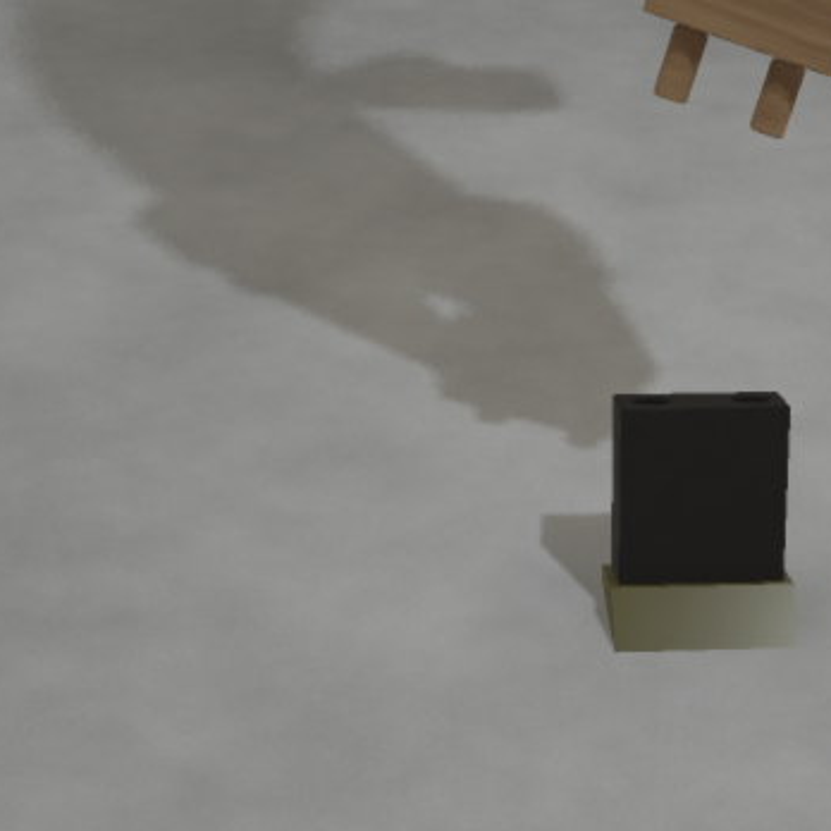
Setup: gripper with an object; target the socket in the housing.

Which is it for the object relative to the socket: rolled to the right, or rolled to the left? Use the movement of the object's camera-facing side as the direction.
left
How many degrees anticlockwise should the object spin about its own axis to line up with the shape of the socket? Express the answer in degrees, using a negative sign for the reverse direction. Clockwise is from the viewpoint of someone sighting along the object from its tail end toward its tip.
24
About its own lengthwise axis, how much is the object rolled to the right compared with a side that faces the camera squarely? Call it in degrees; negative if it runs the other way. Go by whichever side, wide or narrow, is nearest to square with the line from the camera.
-14
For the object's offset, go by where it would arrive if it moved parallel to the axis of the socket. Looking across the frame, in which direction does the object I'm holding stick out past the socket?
To the right.
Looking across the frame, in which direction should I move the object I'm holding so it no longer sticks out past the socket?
To the left.
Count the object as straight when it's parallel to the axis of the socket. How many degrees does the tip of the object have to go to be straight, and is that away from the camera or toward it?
2°, away from the camera
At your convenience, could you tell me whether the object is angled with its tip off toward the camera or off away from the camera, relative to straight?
Toward
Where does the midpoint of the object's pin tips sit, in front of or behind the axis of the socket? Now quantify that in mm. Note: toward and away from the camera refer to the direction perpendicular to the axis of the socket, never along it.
Can't tell exactly from this view: probably between 4.0 mm in front and 7.0 mm behind. I'd look again from closer, or from another side.
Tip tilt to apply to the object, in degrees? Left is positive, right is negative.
-18°
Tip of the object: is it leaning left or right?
Left.
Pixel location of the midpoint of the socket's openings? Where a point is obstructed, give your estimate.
(700,399)
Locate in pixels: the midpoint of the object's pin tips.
(716,116)
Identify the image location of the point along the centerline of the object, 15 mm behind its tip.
(741,44)
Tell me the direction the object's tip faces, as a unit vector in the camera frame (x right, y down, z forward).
[-0.31, 0.88, 0.35]
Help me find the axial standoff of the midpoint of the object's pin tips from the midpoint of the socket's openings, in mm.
59.0 mm
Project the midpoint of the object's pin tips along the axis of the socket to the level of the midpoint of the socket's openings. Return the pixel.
(709,397)
